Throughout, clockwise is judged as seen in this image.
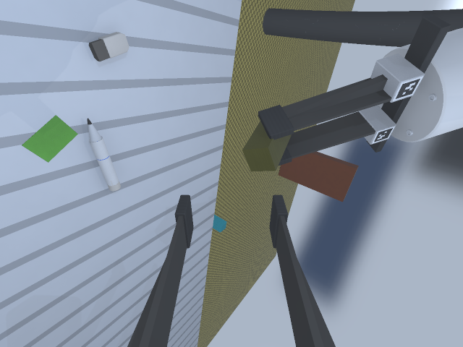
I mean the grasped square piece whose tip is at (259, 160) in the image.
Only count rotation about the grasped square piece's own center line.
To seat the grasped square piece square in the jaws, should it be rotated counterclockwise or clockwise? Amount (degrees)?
19 deg clockwise

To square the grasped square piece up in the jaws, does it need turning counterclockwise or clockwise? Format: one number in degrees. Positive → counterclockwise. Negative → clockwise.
-19
